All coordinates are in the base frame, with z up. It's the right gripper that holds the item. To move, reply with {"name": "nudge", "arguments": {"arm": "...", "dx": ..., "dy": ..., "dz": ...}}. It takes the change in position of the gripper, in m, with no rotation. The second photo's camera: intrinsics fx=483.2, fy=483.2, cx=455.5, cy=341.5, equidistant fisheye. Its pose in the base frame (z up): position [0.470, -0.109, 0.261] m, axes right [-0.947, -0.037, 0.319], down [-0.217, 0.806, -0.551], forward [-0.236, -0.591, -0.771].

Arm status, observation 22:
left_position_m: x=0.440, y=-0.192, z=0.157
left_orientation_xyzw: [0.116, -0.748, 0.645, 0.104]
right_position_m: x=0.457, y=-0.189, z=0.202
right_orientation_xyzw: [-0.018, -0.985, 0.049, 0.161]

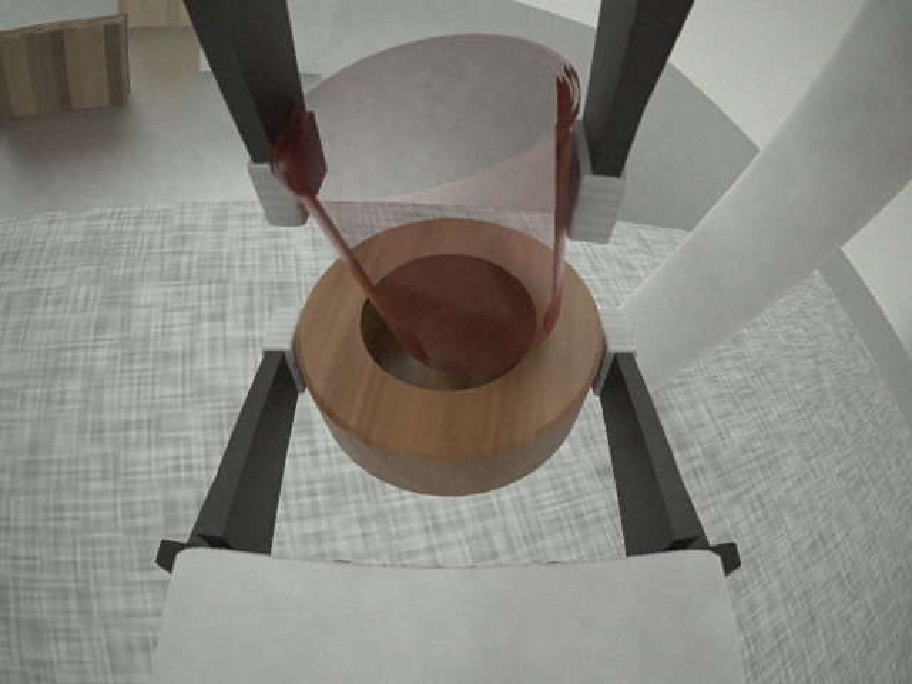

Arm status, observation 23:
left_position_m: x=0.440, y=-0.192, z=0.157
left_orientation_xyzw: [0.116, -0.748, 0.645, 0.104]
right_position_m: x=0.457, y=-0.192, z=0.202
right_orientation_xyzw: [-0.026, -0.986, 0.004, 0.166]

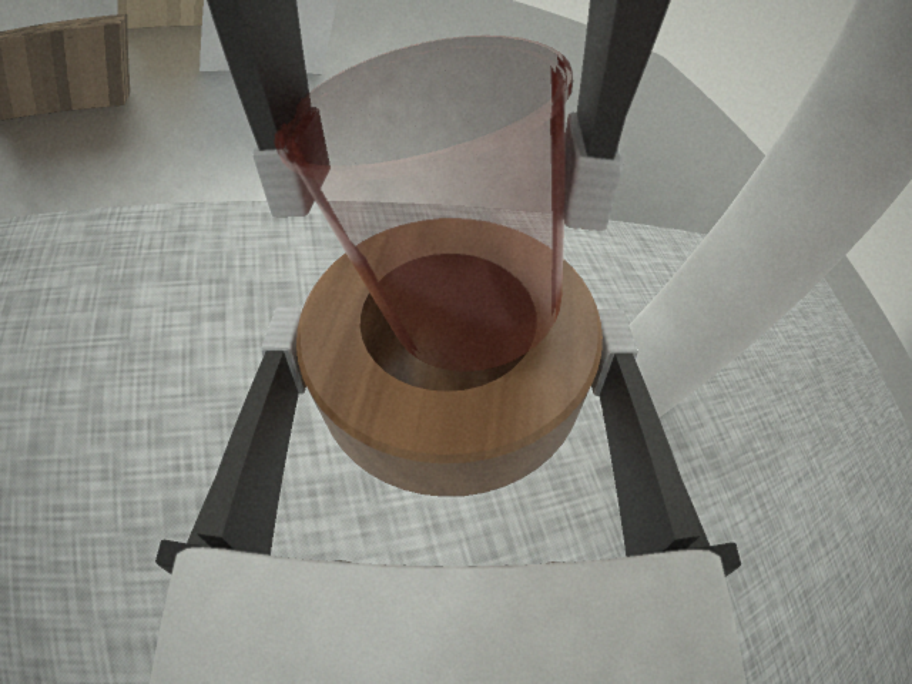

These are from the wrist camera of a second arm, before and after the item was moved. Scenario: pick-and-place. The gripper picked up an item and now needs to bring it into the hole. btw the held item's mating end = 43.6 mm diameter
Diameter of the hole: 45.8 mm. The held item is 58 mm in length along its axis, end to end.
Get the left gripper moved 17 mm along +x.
{"name": "nudge", "arguments": {"arm": "left", "dx": 0.017, "dy": 0.000, "dz": 0.000}}

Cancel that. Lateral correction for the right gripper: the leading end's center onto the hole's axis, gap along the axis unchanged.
{"name": "nudge", "arguments": {"arm": "right", "dx": 0.006, "dy": 0.002, "dz": -0.002}}
